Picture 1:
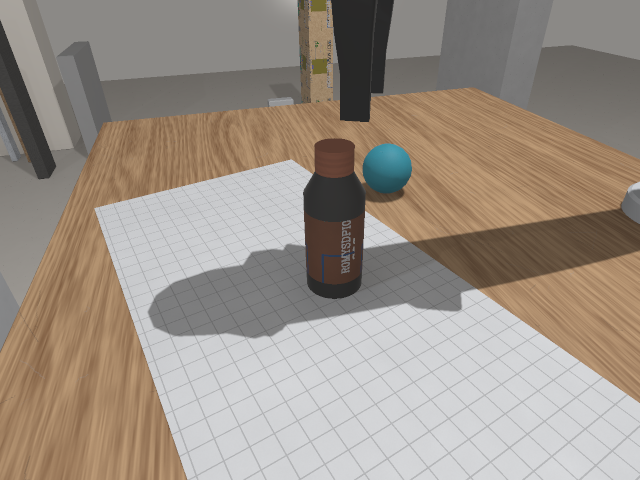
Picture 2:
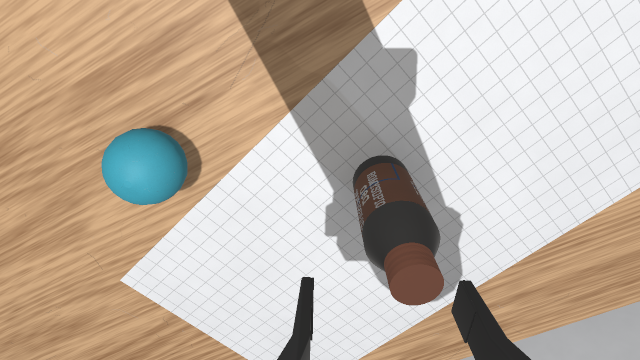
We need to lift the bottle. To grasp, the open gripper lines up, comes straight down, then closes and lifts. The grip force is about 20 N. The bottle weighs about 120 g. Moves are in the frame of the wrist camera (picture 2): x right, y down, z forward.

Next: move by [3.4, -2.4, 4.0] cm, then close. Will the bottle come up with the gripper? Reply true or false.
false

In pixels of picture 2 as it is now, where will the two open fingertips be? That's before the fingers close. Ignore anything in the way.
[375, 226] and [487, 229]

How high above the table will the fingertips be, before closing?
9.6 cm

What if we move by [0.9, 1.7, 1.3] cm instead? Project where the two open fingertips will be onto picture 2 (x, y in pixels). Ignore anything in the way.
[332, 320] and [462, 323]

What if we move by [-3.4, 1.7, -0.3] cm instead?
[234, 333] and [378, 336]
